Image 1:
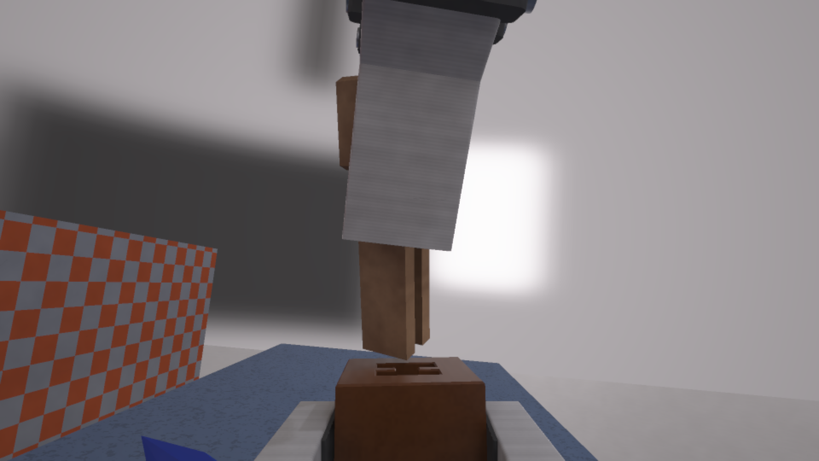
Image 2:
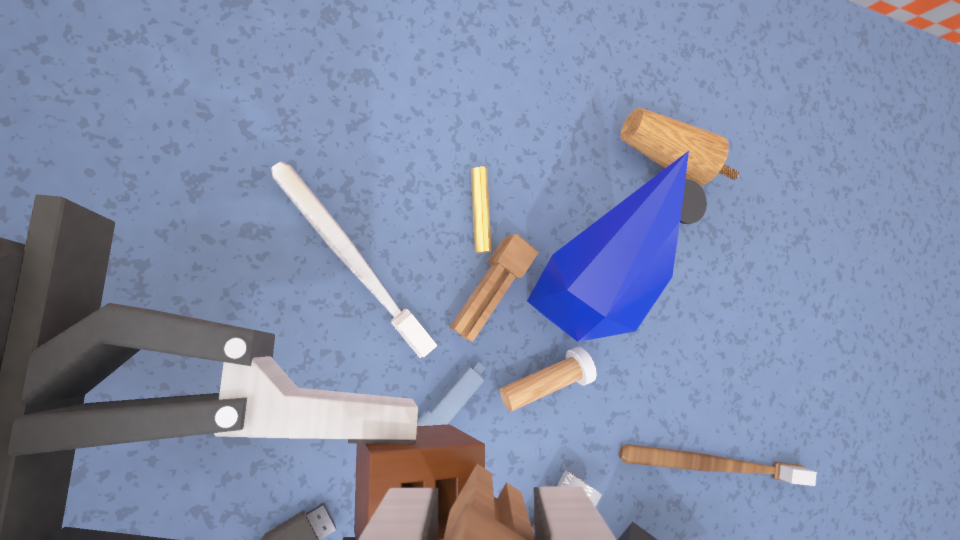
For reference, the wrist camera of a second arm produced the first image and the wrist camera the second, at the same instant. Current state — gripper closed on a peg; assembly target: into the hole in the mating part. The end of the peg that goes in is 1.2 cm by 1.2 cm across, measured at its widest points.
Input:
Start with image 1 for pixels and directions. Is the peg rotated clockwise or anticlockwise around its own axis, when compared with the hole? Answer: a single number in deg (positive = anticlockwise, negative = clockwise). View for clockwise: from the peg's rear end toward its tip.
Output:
-32
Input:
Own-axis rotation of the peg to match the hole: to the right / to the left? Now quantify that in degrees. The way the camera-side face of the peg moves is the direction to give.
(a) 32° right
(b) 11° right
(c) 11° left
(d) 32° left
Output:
a
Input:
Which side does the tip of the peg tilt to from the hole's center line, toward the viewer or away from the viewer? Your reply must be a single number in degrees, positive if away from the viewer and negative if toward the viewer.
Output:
+19
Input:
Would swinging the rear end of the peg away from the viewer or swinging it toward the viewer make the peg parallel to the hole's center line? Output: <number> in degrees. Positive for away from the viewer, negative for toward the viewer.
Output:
+19
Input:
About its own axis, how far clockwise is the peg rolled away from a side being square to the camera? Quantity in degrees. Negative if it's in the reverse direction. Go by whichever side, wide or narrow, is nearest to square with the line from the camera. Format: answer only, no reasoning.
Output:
+30
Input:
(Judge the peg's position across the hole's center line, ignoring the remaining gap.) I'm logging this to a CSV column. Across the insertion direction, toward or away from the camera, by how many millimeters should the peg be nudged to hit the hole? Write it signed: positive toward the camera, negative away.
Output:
12
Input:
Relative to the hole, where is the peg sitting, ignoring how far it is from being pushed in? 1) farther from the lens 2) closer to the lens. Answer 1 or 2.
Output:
1
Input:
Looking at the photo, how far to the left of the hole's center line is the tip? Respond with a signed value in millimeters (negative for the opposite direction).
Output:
+2
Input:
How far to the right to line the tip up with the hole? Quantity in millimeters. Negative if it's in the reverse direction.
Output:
+2
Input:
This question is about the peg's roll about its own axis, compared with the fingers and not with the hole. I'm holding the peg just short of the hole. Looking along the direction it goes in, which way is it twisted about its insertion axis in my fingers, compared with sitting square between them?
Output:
Clockwise
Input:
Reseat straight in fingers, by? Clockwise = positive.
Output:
-32°
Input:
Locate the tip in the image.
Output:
(397, 343)
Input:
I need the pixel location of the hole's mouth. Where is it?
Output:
(407, 368)
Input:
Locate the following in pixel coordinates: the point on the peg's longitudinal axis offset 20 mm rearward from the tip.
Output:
(395, 264)
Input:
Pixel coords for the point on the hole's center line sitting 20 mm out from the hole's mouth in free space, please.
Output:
(406, 274)
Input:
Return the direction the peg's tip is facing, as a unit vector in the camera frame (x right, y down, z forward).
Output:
[0.01, 0.98, 0.21]
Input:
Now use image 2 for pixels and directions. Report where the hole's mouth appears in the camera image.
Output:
(429, 510)
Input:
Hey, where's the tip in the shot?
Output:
(485, 501)
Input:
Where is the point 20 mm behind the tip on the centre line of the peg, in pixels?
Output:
(486, 531)
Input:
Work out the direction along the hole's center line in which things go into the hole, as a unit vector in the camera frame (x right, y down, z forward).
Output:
[-0.32, 0.15, 0.94]
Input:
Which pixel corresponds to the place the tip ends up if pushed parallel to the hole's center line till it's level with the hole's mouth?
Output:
(480, 496)
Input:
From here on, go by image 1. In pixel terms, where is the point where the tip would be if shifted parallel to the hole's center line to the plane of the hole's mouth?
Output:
(397, 358)
